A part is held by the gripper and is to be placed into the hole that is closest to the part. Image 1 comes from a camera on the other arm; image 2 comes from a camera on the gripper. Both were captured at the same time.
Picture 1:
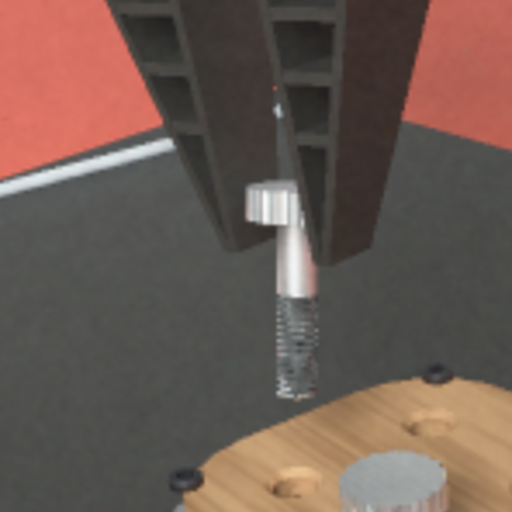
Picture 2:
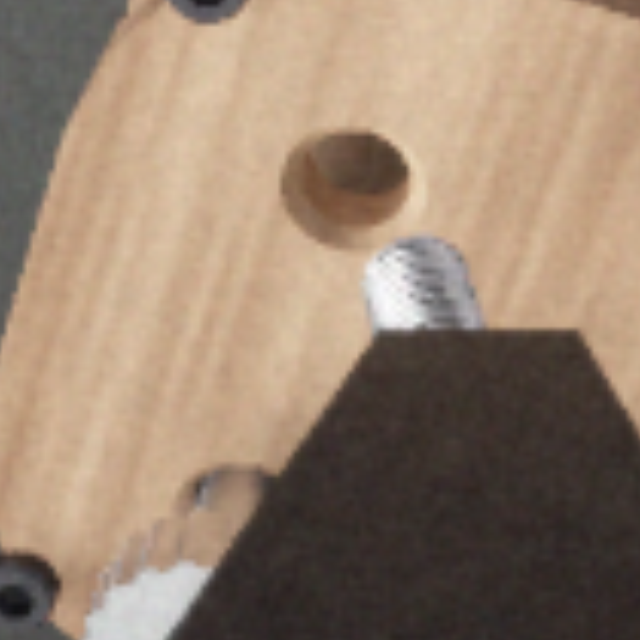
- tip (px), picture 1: [297, 394]
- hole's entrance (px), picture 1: [294, 482]
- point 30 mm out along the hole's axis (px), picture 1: [270, 295]
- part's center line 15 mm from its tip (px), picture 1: [297, 291]
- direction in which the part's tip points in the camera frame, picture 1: [-0.02, 0.94, 0.34]
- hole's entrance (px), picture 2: [353, 188]
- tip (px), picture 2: [415, 279]
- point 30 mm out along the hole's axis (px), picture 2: [264, 539]
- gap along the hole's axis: 11.8 mm
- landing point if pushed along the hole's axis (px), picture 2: [439, 162]
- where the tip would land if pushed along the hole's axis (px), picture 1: [305, 463]
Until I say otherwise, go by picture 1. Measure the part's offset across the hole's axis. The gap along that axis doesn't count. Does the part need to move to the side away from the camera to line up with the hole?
No
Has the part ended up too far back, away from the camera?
Yes
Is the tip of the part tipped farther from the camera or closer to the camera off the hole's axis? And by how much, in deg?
13° closer
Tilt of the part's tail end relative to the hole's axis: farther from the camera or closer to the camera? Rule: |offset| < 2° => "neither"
farther
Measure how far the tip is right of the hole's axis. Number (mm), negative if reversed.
+2.0
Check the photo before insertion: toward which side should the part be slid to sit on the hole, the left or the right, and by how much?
The left, 2.0 mm
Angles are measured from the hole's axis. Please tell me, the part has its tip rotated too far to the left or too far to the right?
Too far to the left.
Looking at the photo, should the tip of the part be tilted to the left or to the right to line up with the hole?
To the right.
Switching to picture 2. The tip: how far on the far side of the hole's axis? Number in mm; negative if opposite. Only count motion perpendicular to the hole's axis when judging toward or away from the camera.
-3.0
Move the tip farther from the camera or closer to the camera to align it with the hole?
farther
